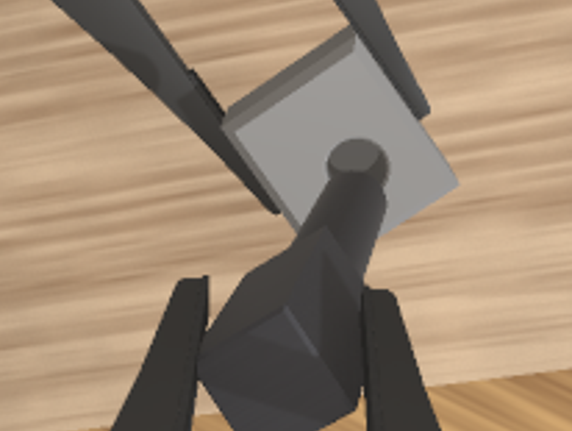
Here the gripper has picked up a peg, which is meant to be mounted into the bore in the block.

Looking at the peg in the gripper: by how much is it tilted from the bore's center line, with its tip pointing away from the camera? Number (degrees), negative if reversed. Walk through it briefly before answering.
Tip at (354, 200)
50 mm back along its center line: (306, 306)
If it were straight, that would be at (374, 313)
The difference has a component of 14.8 px towards the camera
At about 7.24 px/mm, that's 14.8 / 7.24 = 2.0 mm
Its tail end leans asin(2.0 / 50) = 2° that way, so its tip points away from the camera
Final answer: 2
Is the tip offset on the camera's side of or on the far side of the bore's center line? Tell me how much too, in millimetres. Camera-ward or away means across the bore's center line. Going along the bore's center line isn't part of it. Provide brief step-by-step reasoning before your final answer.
Tip at (354, 200), bore at (356, 168)
Gap along the axis ≈ 23.6 mm
Pushed straight in, it lands at (348, 166)
Its miss has a component of 4.1 px towards the camera
Scale that way ≈ 4.76 px/mm
Offset = 4.1 / 4.76 = 0.9 mm
Final answer: camera's side, 0.9 mm
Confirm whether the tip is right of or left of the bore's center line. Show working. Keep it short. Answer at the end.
Tip at (354, 200), bore at (356, 168)
Gap along the axis ≈ 23.6 mm
Pushed straight in, it lands at (348, 166)
Its miss has a component of 7.3 px left
Scale that way ≈ 4.89 px/mm
Offset = 7.3 / 4.89 = 1.5 mm
Final answer: left
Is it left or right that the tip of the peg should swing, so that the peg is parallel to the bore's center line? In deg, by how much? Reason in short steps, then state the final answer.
Tip at (354, 200)
50 mm back along its center line: (306, 306)
If it were straight, that would be at (374, 313)
The difference has a component of 66.3 px left
At about 7.54 px/mm, that's 66.3 / 7.54 = 8.8 mm
Its tail end leans asin(8.8 / 50) = 10° that way, so its tip points right
Final answer: left, 10°
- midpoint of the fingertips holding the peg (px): (284, 299)
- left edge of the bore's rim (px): (326, 174)
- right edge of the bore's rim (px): (386, 163)
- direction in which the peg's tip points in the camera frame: [0.25, -0.12, 0.96]
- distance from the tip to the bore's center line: 1.7 mm
